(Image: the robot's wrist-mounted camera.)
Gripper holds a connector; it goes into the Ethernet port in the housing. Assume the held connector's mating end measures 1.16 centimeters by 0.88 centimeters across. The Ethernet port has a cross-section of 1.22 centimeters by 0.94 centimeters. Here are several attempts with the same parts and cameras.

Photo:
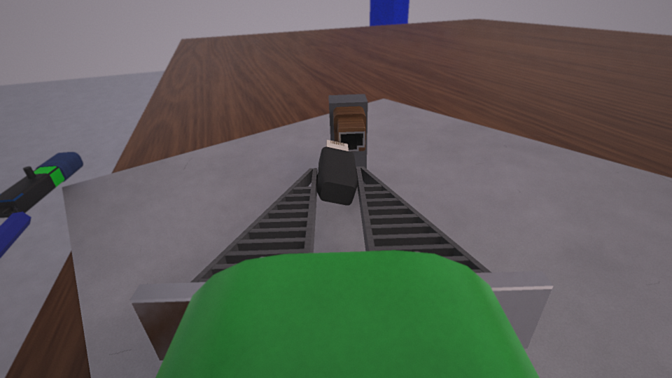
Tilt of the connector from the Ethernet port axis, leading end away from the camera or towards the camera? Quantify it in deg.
0°
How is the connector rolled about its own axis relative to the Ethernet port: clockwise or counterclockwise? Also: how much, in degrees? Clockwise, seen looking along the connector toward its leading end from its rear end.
15° clockwise
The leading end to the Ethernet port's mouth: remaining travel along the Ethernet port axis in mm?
1.2 mm

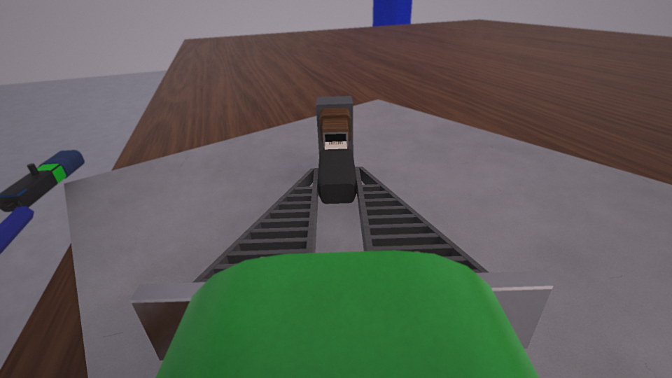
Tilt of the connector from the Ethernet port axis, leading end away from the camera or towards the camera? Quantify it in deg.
0°
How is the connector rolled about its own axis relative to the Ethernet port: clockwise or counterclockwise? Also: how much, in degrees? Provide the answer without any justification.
0°
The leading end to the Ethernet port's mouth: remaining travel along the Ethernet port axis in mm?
10.7 mm
